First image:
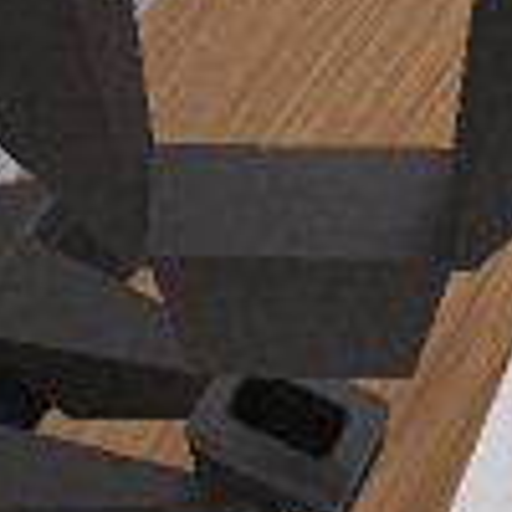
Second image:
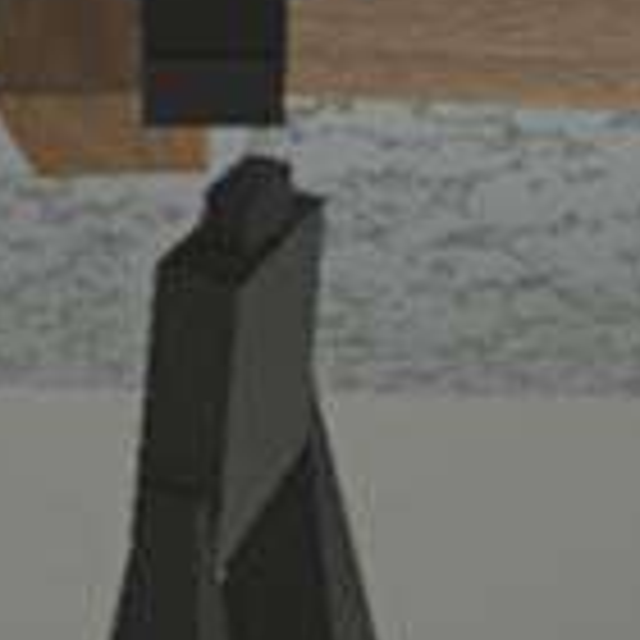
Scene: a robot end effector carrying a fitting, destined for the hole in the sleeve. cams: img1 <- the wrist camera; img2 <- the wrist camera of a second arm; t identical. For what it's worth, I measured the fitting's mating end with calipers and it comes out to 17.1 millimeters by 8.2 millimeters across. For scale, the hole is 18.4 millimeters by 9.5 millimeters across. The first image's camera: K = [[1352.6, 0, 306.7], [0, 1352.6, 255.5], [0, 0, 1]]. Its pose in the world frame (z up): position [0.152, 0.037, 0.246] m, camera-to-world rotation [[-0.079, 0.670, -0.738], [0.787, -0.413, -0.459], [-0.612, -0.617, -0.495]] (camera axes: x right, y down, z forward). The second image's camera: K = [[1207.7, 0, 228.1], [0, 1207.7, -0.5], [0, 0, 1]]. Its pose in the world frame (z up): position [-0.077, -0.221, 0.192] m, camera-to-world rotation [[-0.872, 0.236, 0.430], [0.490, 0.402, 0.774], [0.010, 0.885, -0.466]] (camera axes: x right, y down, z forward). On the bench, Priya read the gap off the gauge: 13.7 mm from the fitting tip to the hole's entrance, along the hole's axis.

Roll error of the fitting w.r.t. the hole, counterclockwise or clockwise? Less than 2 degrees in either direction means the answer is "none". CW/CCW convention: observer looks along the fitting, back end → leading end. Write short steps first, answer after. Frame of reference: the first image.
Across its leading end, its midline runs from x=252, y=354 to x=354, y=355
Matched to the hole, that would run from x=257, y=333 to x=349, y=376
So it's rolled about 26° counterclockwise
So: counterclockwise
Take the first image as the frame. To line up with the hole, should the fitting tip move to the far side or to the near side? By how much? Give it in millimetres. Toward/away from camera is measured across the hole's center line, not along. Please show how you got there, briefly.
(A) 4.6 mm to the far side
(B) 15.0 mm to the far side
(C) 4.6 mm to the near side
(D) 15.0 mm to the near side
The first image: leading end at x=303, y=354, hole at x=288, y=413
The second image: leading end at x=250, y=176, hole at x=215, y=90
Let g be the gap along the axis, d the offset away from the first image's camera, and s the offset to the right in the first image
s ≈ 2.6 mm
In the first image it looks 9.1 mm out along the axis: 0.36 g + 0.93 d - 0.02 s = 9.1
In the second image it looks 12.8 mm out along the axis: 0.94 g + 0.17 d - 0.3 s = 12.8
Solving: g = 13.6 mm, d = 4.6 mm
So: C
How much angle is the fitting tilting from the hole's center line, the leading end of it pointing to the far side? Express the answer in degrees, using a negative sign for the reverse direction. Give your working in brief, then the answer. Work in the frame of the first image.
If it were straight, the fitting would be seen about 23° from end-on
It's seen about 19° from end-on
Its back end leans 23 - 19 = 4° to the near side, so its leading end points to the far side
So: 4
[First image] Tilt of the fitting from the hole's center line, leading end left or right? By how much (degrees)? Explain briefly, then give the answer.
Leading end at x=303, y=354
50 mm back along its center line: x=301, y=224
If it were straight, that would be at x=302, y=196
The difference has a component of 0.9 px left
At about 8.0 px/mm, that's 0.9 / 8.0 = 0.1 mm
Its back end leans asin(0.1 / 50) = 0° that way
So: 0 degrees
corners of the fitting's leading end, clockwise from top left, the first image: x=252, y=330, x=354, y=332, x=354, y=379, x=251, y=377
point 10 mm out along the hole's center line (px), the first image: x=287, y=390
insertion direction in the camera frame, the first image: [0.00, 0.46, 0.89]
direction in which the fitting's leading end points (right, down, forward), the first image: [0.00, 0.39, 0.92]
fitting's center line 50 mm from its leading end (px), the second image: x=227, y=452
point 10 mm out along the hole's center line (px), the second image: x=215, y=153
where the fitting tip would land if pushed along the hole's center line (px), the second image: x=250, y=90
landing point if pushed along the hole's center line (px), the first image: x=303, y=387
